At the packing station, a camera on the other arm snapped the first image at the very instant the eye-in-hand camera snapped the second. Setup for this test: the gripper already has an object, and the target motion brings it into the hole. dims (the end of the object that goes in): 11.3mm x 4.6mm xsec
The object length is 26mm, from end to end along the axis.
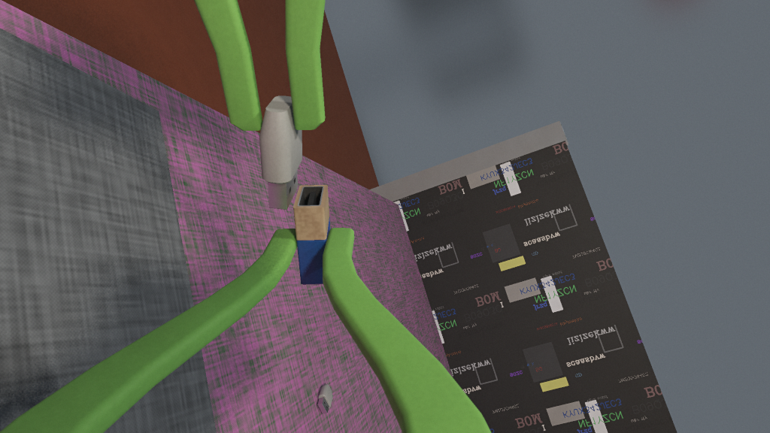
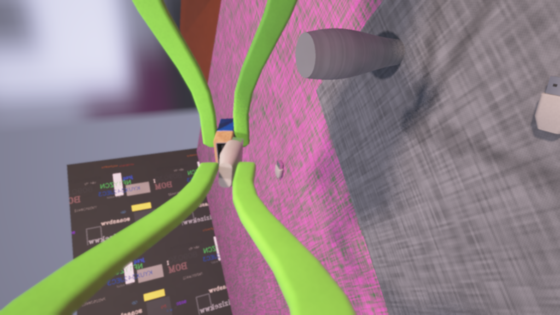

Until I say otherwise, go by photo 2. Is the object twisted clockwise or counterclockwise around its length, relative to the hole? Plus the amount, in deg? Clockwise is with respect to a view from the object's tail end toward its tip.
Clockwise, 7°
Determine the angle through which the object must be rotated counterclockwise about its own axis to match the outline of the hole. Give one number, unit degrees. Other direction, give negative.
7
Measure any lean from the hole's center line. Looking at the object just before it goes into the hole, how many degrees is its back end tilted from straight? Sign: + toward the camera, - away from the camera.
+5°
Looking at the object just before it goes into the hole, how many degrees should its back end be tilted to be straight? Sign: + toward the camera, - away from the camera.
-5°
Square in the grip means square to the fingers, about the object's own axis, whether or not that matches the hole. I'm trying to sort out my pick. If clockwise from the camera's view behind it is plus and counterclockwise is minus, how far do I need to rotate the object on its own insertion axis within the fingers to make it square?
-7°
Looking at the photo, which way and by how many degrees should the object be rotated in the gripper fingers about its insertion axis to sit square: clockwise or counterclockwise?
counterclockwise, 7°
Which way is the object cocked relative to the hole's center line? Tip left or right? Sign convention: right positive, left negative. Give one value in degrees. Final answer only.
6
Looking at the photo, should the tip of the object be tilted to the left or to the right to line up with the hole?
To the left.
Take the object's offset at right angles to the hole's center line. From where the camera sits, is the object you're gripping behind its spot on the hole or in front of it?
In front
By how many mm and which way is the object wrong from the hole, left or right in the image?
5.5 mm right
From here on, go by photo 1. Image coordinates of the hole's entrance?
[311, 195]
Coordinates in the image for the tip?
[283, 197]
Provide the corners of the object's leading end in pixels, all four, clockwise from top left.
[281, 186], [297, 188], [287, 210], [269, 208]
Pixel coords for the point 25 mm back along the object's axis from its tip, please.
[280, 105]
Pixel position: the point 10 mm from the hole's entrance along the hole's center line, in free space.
[308, 160]
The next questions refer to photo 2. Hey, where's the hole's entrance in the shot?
[223, 154]
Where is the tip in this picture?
[237, 149]
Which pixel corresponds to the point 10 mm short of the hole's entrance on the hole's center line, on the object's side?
[220, 166]
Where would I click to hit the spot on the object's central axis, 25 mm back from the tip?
[225, 174]
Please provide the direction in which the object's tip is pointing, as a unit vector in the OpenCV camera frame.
[0.07, -0.41, 0.91]
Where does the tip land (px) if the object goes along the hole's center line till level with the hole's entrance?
[237, 148]
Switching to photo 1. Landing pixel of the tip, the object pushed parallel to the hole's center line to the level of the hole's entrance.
[284, 202]
